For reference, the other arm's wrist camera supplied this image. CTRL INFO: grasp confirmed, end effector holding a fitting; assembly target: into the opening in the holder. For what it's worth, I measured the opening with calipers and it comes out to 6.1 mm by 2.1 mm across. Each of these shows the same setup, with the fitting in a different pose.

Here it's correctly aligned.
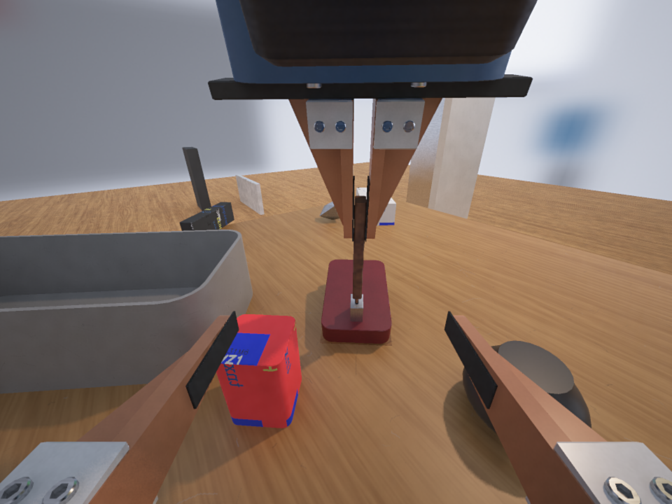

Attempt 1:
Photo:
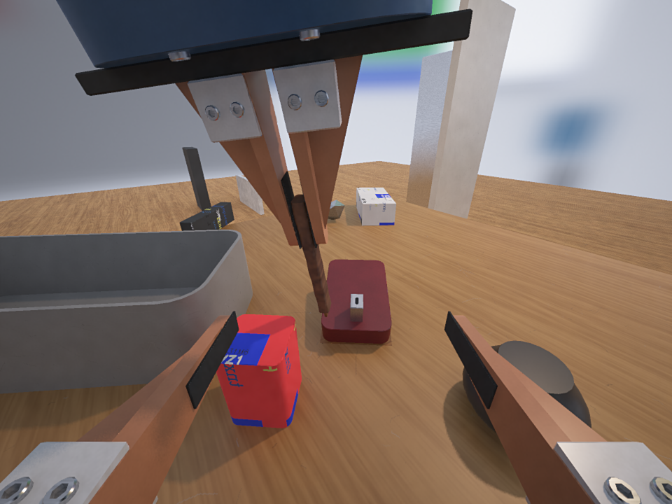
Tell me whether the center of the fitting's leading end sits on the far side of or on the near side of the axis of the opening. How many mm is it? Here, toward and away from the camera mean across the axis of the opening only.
near side, 19 mm

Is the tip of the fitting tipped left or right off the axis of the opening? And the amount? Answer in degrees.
right, 5.8°

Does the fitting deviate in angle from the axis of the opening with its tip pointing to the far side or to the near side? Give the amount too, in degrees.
near side, 0.6°

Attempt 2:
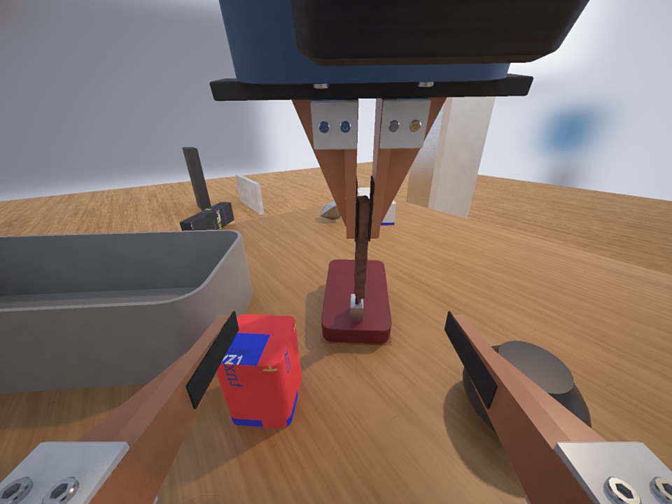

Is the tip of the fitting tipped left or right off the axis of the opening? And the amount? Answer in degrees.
0.0°

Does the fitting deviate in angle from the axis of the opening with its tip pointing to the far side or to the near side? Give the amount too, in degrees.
0.0°

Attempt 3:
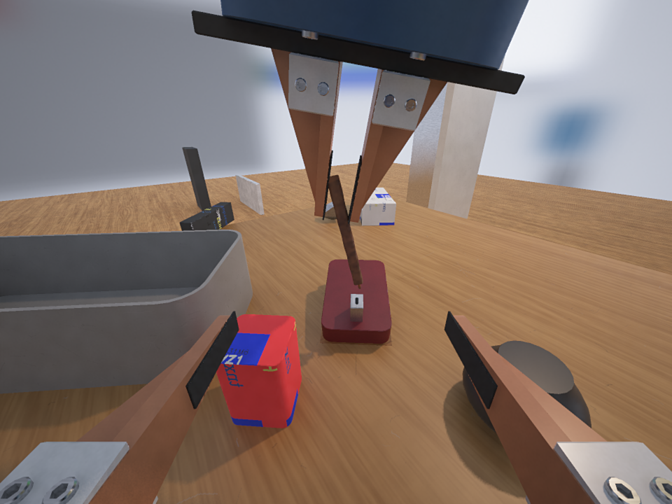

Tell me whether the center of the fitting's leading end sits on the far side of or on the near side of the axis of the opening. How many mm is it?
far side, 3 mm

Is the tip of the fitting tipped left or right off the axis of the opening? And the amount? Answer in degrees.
right, 11.4°

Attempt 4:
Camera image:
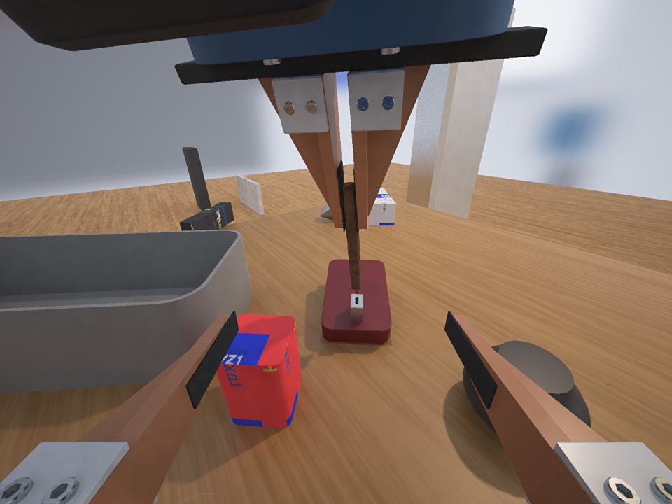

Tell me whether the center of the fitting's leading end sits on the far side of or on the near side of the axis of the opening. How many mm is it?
0 mm

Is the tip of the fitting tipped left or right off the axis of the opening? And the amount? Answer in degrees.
right, 3.9°

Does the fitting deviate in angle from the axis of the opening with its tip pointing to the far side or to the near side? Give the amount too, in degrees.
far side, 4.5°

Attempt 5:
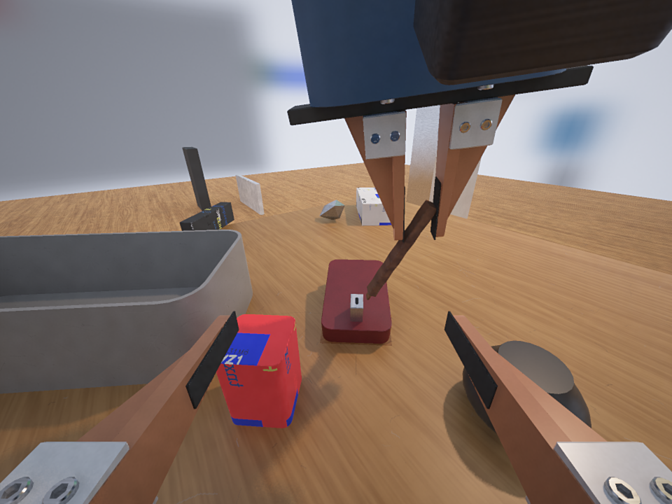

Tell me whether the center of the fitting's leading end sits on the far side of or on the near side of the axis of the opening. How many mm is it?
far side, 3 mm

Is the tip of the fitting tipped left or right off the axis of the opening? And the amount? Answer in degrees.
left, 23.7°

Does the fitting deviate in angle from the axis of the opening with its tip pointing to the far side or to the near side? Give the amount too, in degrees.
near side, 5.6°

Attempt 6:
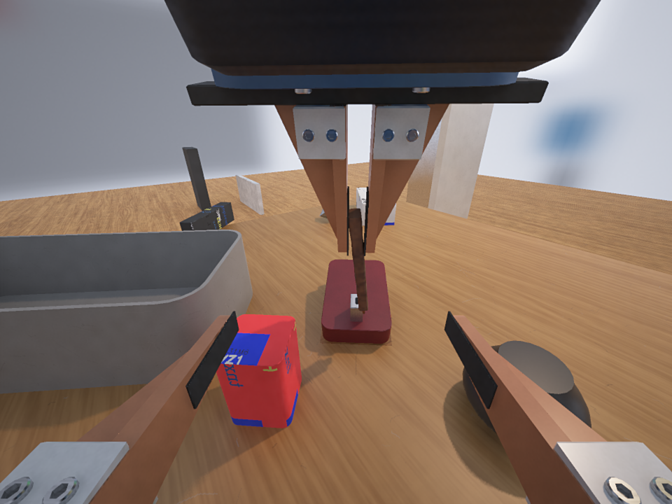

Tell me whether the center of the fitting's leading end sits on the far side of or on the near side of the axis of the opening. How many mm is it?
near side, 9 mm

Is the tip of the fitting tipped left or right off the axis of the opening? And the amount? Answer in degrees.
right, 5.4°

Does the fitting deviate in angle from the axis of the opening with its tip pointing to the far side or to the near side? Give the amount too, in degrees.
far side, 3.6°

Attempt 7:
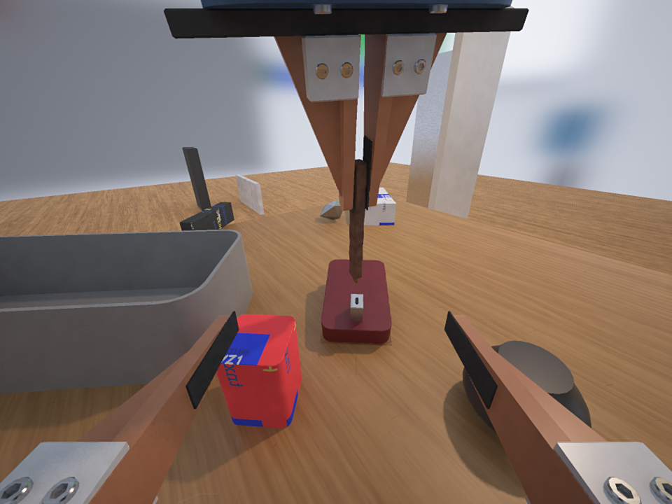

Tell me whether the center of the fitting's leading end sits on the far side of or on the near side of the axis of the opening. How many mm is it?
far side, 1 mm

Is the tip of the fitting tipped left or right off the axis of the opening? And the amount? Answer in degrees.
0.0°

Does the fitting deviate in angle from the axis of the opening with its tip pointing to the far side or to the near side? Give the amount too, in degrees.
0.0°
